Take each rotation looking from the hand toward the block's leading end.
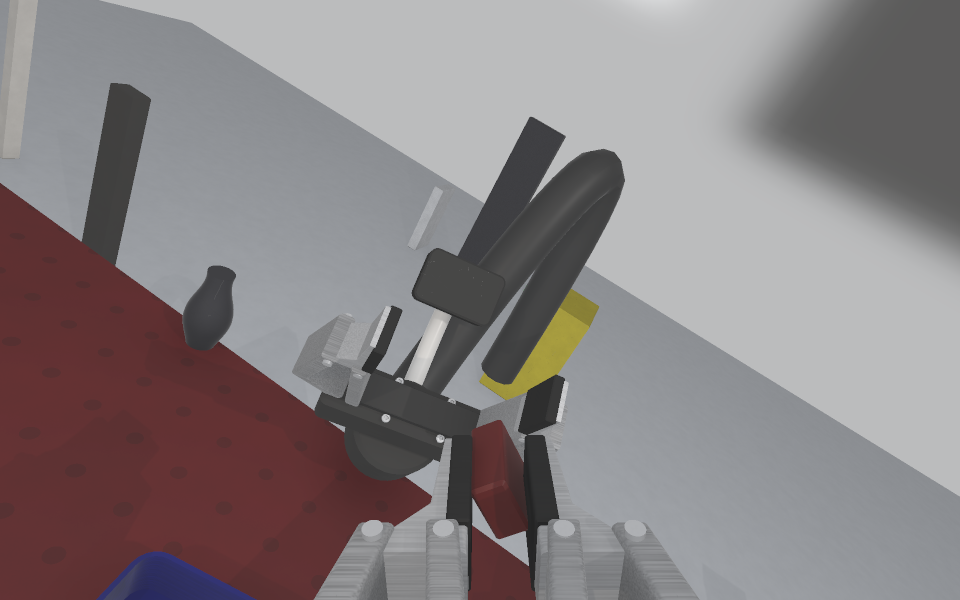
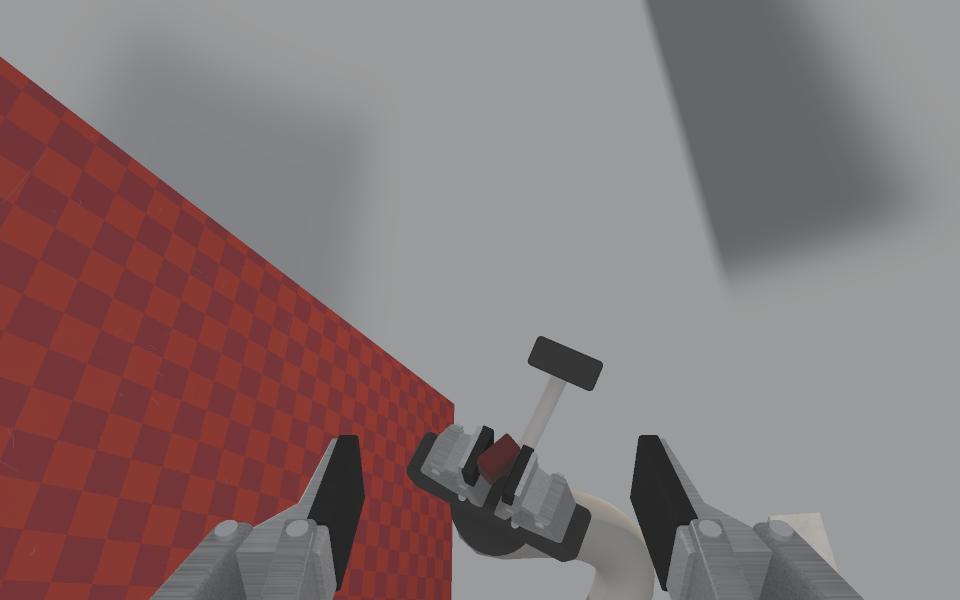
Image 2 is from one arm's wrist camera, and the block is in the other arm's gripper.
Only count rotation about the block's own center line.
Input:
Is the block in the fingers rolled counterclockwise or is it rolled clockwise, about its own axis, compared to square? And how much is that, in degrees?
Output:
24° counterclockwise
